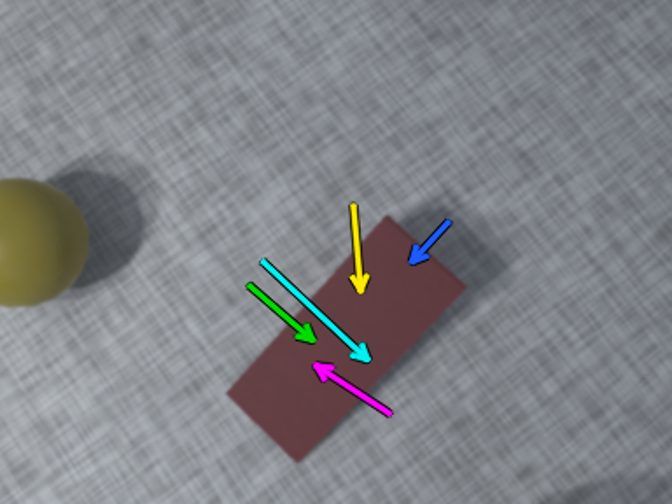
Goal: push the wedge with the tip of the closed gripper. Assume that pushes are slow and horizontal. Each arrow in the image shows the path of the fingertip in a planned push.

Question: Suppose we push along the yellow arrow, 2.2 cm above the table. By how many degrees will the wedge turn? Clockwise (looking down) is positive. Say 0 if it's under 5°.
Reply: 14
